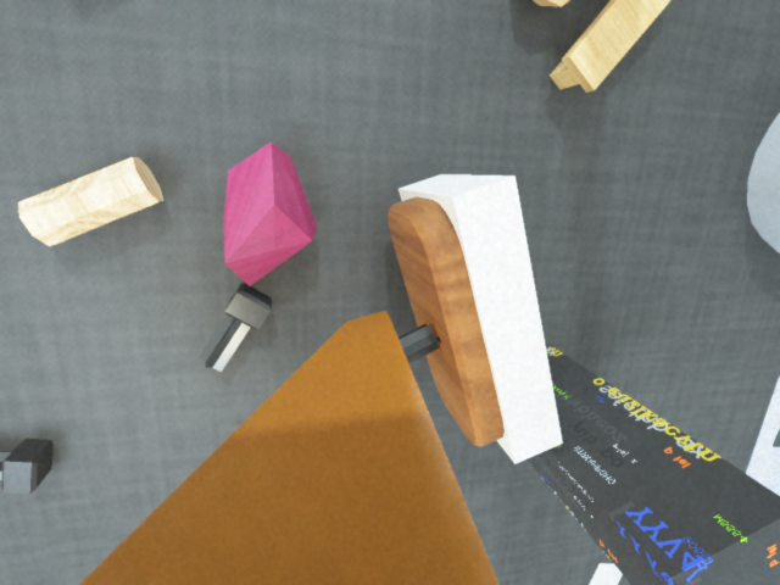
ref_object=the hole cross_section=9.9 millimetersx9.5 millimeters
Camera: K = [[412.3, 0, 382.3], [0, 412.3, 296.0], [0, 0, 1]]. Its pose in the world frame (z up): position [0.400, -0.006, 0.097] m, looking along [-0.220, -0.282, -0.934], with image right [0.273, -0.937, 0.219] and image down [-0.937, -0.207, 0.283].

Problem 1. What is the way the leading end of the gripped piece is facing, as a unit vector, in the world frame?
[0.64, -0.77, 0.00]

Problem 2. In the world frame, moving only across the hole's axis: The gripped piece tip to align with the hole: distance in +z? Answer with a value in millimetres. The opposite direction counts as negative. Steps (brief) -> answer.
Move down in the image ≈ 0.3 mm, along [-0.74, -0.49, 0.46]
Move away from the camera ≈ -0.6 mm, along [-0.39, -0.25, -0.89]
z: 0.3 × 0.46 + -0.6 × -0.89 = 0.7 mm
Final answer: 0.7

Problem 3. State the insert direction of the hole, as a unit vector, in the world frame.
[0.55, -0.84, 0.00]

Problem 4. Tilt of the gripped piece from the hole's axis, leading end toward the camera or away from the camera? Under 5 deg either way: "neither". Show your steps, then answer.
If it were straight, the gripped piece would be seen about 79° from end-on
It's seen about 82° from end-on
Its tail end leans 82 - 79 = 3° away from the camera, so its leading end points toward the camera
Final answer: neither

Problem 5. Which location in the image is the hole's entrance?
[435, 335]

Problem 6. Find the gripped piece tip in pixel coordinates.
[432, 334]

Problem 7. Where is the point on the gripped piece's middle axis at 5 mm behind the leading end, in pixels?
[416, 343]

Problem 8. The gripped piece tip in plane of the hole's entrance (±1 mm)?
Yes

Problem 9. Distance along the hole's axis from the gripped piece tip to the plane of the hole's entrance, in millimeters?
0.6 mm

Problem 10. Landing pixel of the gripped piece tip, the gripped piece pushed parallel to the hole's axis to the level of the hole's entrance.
[434, 334]
